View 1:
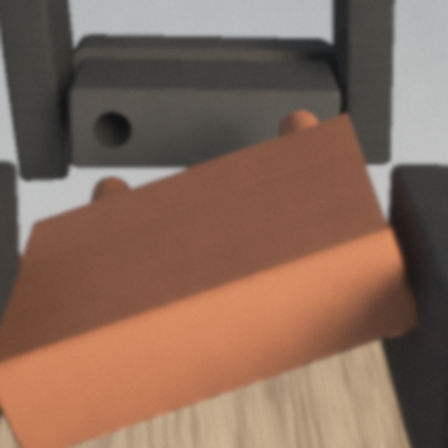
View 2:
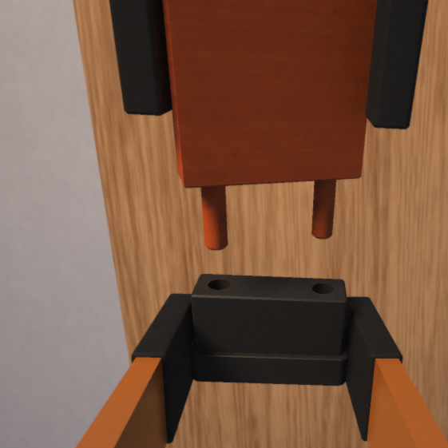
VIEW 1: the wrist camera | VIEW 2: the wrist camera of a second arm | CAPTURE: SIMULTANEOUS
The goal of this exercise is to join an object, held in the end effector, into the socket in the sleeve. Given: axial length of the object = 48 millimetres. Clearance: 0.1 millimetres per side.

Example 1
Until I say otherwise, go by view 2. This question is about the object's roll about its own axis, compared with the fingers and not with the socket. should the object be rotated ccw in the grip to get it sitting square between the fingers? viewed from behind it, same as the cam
no
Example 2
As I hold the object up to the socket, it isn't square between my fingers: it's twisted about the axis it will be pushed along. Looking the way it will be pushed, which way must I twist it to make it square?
Clockwise
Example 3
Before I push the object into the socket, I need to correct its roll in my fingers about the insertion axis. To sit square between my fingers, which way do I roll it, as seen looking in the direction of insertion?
Clockwise
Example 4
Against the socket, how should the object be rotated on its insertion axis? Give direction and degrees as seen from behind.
Clockwise 20.8°
